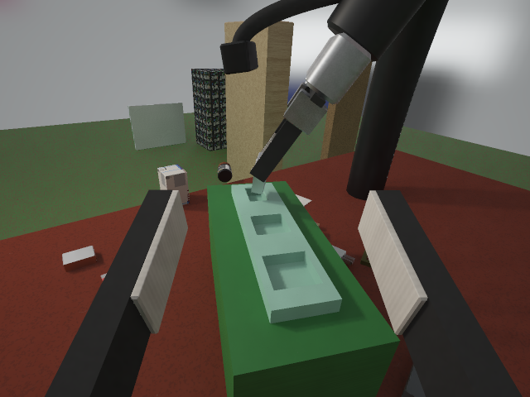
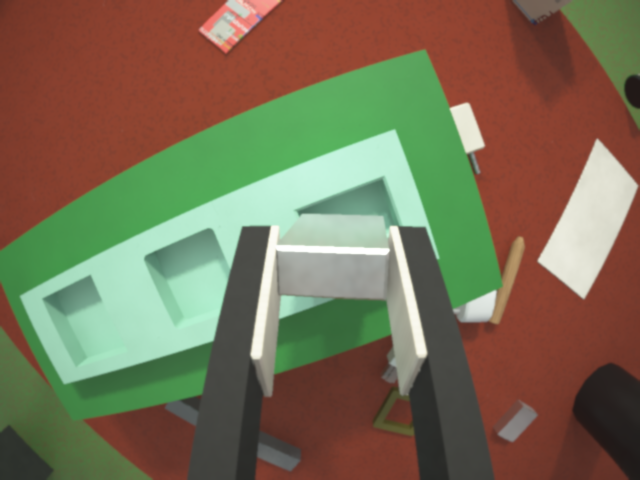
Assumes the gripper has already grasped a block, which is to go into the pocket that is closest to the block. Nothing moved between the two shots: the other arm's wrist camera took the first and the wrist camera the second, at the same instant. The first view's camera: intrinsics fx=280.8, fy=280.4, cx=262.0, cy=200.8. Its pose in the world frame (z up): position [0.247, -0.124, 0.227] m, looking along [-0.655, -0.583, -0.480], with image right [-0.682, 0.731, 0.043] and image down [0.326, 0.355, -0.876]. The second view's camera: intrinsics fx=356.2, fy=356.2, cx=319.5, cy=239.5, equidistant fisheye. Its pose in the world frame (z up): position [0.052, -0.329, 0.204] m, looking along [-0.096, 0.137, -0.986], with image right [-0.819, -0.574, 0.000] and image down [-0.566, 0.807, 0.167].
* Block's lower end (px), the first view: (258, 187)
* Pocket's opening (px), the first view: (256, 193)
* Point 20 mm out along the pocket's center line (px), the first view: (256, 177)
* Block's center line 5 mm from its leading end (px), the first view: (259, 183)
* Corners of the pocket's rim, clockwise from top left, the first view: (245, 188), (261, 187), (267, 199), (250, 201)
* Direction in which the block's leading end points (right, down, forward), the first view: [-0.14, 0.79, 0.60]
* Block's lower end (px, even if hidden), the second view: (342, 233)
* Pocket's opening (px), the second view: (349, 220)
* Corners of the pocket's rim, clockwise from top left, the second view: (296, 211), (383, 178), (401, 229), (316, 261)
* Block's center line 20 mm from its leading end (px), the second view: (337, 251)
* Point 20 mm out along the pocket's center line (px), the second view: (355, 227)
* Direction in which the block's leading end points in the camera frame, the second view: [0.13, -0.28, 0.95]
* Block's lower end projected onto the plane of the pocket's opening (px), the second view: (340, 228)
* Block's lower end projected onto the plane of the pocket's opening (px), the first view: (258, 195)
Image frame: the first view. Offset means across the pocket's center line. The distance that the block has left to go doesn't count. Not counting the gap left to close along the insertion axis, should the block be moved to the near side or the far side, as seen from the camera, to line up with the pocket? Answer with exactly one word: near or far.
far
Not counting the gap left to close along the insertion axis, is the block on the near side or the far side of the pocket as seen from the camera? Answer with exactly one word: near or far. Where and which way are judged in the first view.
near
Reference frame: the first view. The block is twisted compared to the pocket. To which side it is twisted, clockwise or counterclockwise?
Clockwise
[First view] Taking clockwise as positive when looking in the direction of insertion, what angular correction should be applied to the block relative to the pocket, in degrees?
-21°
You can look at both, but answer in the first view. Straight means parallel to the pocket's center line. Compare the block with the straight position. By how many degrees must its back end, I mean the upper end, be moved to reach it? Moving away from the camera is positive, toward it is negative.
+8°
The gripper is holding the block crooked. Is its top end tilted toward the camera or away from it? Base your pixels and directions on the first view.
toward
